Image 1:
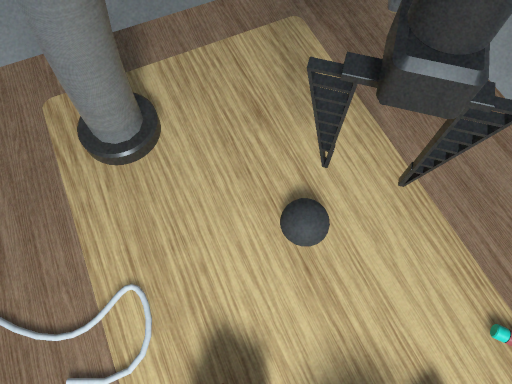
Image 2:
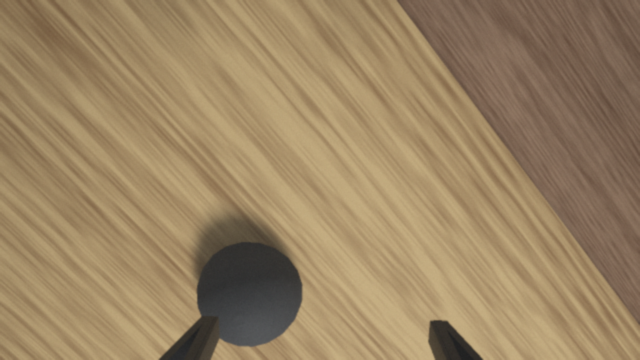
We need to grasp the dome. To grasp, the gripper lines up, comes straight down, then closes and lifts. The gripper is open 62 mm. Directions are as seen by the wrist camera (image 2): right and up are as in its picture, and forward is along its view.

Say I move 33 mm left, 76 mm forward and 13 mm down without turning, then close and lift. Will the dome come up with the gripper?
Yes

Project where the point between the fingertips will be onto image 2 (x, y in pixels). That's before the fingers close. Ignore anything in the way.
(254, 298)

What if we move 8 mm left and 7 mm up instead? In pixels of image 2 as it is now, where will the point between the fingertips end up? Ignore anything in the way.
(296, 305)
